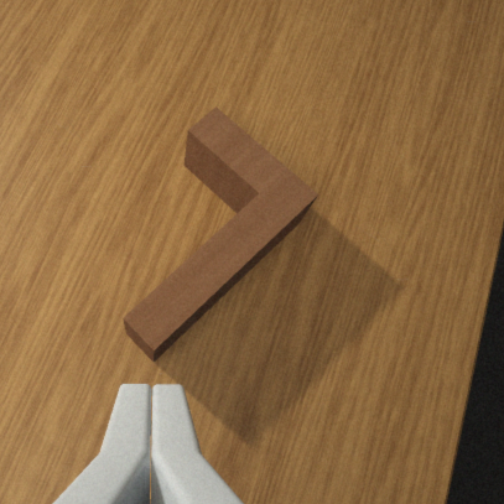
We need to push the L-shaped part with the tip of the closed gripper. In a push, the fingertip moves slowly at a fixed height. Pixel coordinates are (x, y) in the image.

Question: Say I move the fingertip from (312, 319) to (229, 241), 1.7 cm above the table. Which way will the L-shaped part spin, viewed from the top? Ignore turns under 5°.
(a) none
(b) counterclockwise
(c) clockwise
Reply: a
